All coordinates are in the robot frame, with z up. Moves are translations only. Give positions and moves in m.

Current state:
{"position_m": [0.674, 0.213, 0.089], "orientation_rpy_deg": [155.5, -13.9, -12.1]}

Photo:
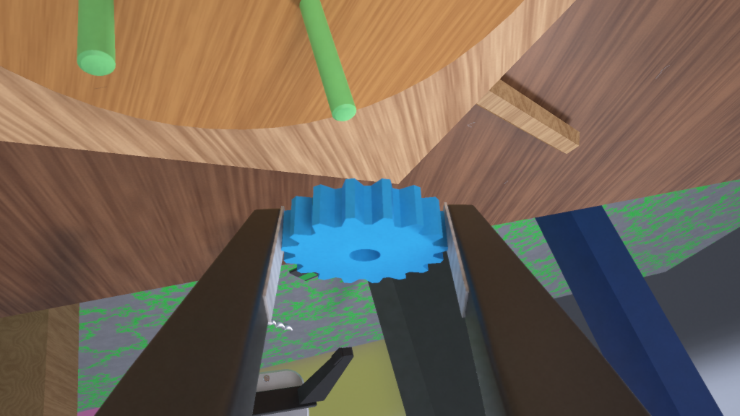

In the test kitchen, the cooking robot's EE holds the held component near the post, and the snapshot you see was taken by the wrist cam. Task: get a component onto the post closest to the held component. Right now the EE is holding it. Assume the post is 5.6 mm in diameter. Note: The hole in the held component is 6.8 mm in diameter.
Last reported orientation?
[155.5, -13.9, -12.1]
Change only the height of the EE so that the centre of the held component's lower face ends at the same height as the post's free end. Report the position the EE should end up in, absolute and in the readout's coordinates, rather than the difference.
[0.674, 0.213, 0.068]
